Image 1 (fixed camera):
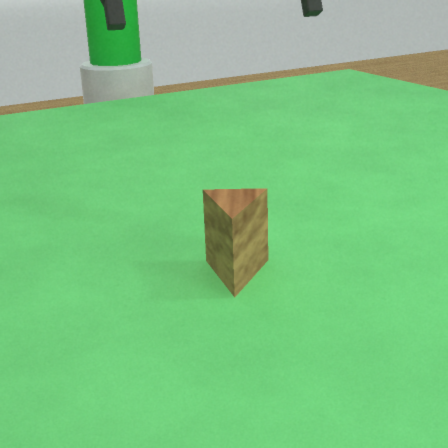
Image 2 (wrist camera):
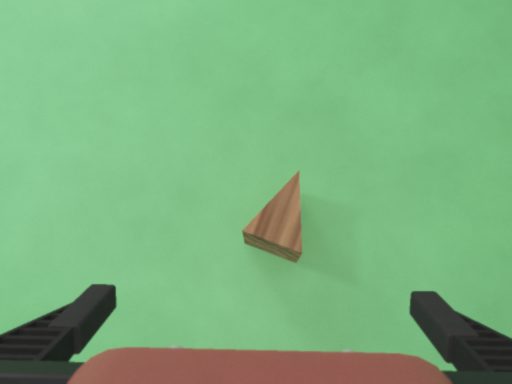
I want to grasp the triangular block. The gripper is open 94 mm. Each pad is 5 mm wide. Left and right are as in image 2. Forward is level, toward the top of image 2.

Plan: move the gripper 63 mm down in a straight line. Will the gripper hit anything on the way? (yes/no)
no
